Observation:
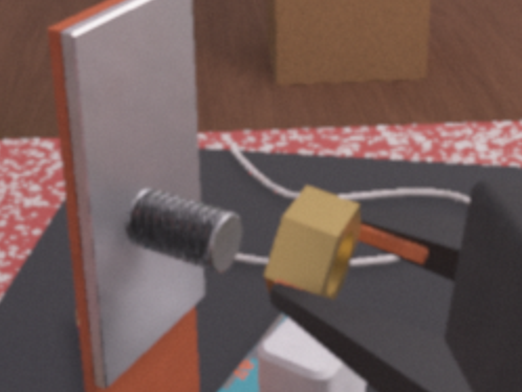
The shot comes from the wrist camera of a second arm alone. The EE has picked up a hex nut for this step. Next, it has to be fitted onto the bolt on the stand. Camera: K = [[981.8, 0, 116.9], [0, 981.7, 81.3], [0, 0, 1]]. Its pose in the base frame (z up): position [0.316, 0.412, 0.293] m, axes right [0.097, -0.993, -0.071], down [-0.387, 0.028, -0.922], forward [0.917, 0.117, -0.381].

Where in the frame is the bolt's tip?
(227, 243)
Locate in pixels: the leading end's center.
(287, 242)
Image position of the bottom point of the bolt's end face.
(219, 271)
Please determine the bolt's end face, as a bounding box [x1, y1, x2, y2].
[212, 215, 241, 271]
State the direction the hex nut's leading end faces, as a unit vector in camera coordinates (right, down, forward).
[-0.85, -0.29, 0.43]
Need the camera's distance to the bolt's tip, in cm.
31.4 cm
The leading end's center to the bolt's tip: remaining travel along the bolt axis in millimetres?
18 mm
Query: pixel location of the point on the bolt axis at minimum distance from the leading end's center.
(278, 259)
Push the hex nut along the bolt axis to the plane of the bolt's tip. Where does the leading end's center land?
(236, 227)
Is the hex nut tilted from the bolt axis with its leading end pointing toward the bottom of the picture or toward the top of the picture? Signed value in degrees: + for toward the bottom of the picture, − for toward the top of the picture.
-4
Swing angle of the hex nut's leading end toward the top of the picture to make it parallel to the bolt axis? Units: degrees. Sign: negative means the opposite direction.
-4
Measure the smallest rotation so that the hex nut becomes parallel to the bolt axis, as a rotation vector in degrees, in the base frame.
[-8, 5, -5]
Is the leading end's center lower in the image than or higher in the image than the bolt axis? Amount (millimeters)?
Higher, 6 mm
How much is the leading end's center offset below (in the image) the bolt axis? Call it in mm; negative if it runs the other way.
-6
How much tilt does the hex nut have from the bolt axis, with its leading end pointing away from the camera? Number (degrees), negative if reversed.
-10
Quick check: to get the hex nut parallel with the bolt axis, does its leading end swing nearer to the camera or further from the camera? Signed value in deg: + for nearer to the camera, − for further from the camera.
-10
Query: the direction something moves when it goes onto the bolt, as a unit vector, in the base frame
[0.52, 0.86, 0.00]
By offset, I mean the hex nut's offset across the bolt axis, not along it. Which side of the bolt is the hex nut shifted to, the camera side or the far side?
The far side, 3 mm.
